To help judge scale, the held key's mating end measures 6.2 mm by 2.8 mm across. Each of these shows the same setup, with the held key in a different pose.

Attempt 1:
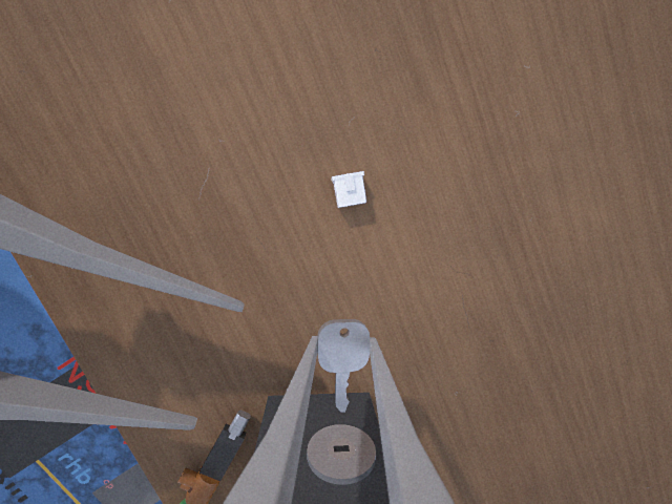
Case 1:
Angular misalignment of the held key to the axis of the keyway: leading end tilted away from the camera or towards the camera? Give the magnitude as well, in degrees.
0°

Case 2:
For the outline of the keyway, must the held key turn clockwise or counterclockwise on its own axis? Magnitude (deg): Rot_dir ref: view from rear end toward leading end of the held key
clockwise, 4°
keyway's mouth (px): [341, 448]
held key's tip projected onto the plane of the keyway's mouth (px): [341, 453]

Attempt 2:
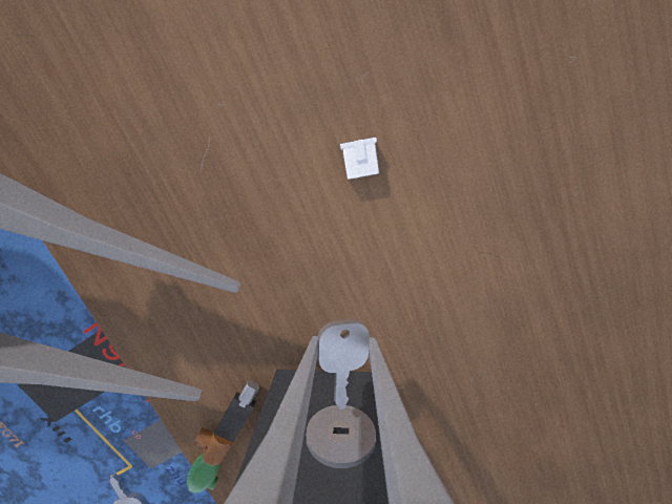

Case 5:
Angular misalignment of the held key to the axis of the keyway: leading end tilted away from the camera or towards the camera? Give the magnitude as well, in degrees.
towards, 2°

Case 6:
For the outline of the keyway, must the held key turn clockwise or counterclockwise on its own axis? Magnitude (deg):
clockwise, 18°
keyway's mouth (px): [341, 430]
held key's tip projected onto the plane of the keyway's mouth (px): [341, 426]

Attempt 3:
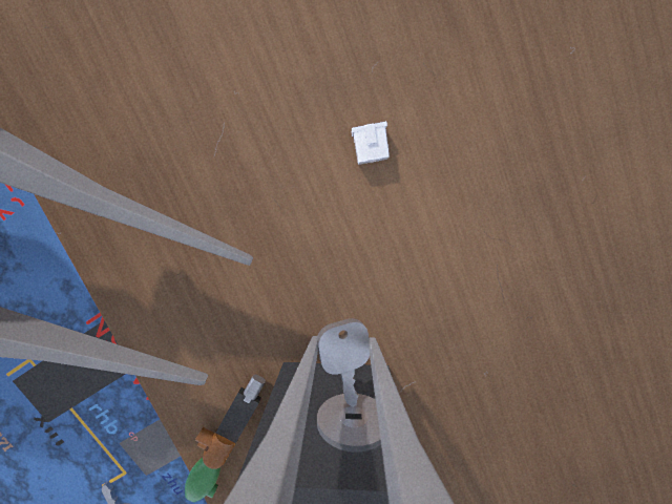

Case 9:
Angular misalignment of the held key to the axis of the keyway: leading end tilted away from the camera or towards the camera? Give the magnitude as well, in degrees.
away, 6°

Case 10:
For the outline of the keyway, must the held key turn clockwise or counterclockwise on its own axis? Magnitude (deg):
clockwise, 18°
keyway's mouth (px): [353, 416]
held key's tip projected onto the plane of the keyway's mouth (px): [353, 404]

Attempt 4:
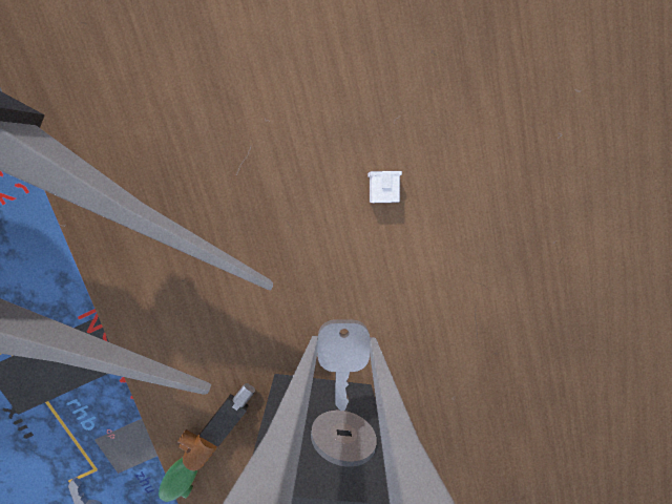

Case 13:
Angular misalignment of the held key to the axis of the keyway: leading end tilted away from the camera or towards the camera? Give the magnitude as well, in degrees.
away, 2°

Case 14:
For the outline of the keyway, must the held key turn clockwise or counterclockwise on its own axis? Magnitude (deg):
counterclockwise, 1°
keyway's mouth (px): [344, 433]
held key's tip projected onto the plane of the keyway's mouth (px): [336, 444]

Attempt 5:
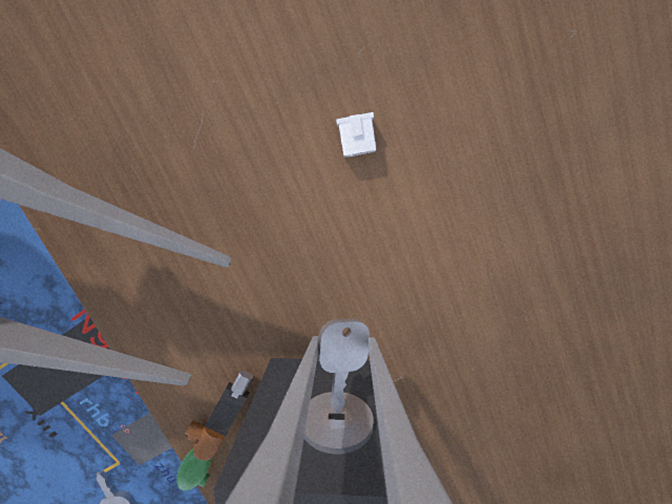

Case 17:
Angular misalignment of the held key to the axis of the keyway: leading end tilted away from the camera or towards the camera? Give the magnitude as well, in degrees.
towards, 8°

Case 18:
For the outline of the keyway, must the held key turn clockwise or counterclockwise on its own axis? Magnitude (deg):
clockwise, 21°
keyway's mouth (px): [336, 416]
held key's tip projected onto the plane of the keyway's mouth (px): [337, 412]

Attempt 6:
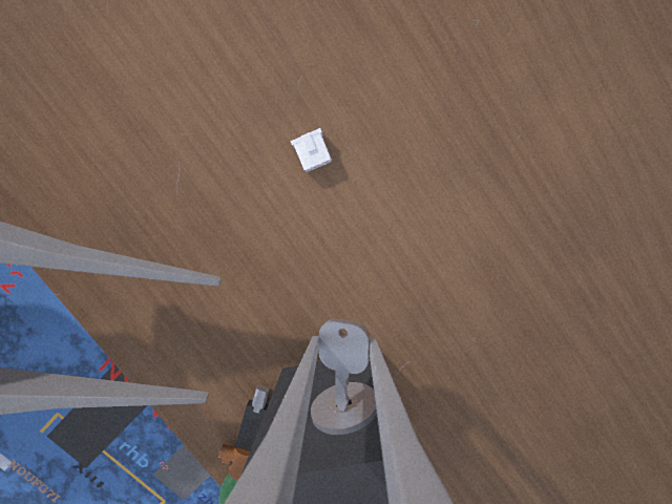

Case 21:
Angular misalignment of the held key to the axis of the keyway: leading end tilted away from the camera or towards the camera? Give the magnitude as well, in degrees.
away, 2°
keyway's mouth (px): [343, 403]
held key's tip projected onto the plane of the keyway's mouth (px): [343, 410]

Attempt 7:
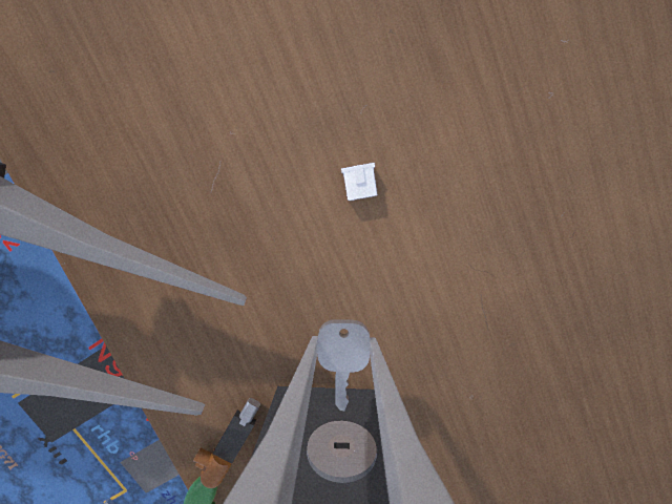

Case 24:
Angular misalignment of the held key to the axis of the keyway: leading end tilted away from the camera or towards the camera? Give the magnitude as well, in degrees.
0°

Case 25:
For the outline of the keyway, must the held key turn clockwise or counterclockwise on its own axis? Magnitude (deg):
0°
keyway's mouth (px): [341, 445]
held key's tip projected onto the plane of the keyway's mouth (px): [341, 445]

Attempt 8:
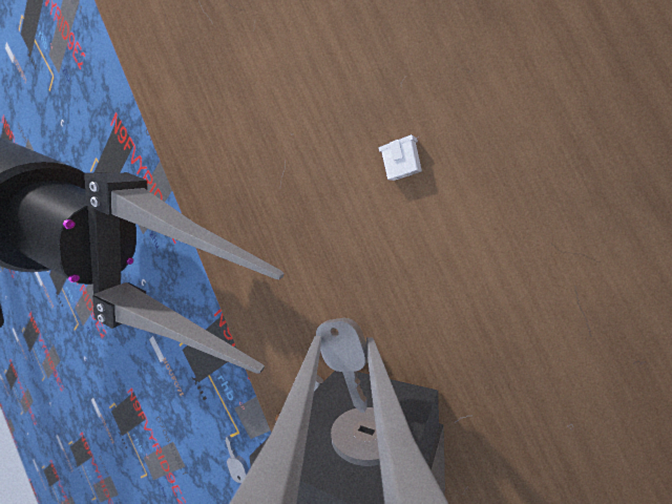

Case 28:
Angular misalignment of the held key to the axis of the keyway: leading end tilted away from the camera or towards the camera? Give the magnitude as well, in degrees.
towards, 5°

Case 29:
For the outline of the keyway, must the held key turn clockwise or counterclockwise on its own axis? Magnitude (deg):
counterclockwise, 3°
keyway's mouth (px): [366, 430]
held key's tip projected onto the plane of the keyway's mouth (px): [365, 433]
